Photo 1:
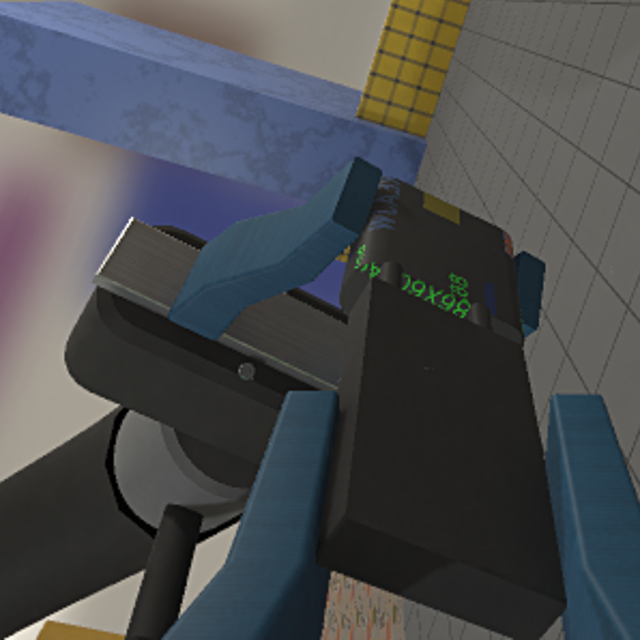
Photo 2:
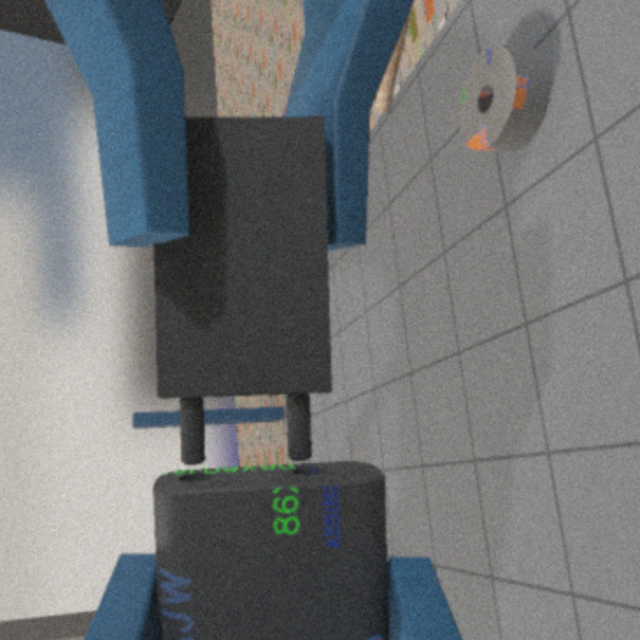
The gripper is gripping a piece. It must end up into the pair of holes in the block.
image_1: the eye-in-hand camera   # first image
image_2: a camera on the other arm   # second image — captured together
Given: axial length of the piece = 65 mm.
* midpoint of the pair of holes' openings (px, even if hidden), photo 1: (422, 313)
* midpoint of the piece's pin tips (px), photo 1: (435, 290)
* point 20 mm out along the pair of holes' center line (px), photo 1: (418, 383)
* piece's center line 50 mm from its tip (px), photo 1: (441, 489)
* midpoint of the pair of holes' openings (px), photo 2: (252, 474)
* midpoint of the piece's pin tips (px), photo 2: (246, 461)
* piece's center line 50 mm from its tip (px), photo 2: (239, 200)
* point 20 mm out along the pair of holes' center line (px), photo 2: (248, 363)
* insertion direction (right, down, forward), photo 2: [0.03, 1.00, 0.04]
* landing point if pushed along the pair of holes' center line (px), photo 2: (247, 465)
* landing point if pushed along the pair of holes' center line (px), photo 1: (435, 288)
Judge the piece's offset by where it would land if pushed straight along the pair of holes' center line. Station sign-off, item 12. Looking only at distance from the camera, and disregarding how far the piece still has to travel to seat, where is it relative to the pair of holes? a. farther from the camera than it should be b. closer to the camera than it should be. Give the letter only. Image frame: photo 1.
b
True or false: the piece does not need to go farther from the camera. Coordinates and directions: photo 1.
False
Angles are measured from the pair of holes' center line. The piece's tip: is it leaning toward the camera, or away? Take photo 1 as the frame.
away
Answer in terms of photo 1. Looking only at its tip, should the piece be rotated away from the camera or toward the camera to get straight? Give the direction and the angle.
Toward the camera, 3°
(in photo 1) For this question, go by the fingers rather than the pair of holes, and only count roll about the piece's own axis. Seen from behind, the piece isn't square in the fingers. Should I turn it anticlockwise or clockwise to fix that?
anticlockwise
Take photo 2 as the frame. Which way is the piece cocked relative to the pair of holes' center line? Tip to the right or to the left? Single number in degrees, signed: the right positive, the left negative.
0
